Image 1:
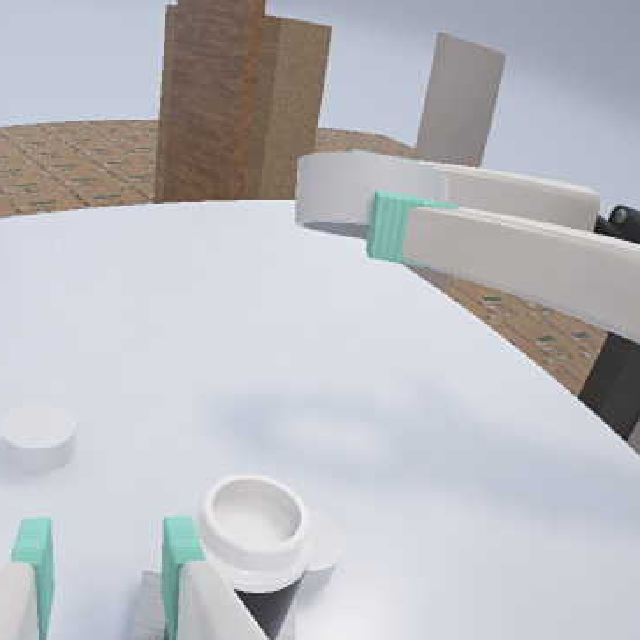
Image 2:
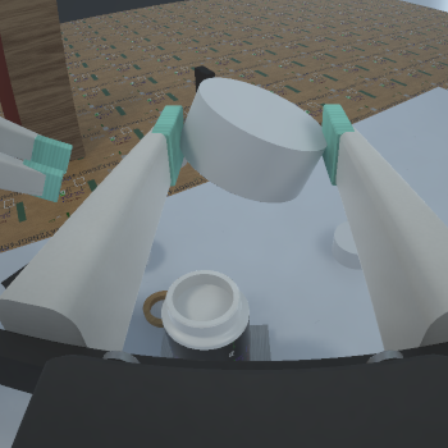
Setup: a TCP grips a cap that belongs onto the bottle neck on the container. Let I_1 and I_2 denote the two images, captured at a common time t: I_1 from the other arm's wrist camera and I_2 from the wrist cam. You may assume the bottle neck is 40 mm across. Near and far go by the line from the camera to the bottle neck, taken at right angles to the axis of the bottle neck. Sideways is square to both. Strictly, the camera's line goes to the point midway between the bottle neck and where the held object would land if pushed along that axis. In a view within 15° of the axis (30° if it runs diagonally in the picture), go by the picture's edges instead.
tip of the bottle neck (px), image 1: [257, 509]
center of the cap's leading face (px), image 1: [369, 233]
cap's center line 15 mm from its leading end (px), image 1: [372, 185]
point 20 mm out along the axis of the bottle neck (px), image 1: [269, 467]
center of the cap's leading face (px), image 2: [242, 160]
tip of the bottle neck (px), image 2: [202, 296]
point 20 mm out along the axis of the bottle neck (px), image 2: [199, 272]
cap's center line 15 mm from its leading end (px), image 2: [259, 123]
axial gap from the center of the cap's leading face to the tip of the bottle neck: 98.6 mm
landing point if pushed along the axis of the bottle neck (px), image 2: [246, 321]
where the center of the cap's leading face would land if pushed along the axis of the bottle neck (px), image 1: [300, 476]
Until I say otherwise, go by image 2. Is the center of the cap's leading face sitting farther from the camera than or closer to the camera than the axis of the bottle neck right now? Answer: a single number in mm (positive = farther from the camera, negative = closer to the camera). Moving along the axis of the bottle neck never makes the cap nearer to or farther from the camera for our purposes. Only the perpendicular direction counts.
-18.7
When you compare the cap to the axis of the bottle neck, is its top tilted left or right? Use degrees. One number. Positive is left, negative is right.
-24
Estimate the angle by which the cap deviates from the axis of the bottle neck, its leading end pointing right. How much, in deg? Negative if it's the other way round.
-24
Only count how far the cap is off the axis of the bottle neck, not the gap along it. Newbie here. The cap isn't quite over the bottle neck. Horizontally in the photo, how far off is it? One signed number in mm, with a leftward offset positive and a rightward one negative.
-20.9 mm
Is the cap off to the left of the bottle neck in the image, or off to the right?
It's off to the right.
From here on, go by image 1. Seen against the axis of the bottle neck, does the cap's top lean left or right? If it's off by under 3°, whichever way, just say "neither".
left
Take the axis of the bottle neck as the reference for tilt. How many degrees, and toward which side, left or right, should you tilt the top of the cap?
8 degrees, right
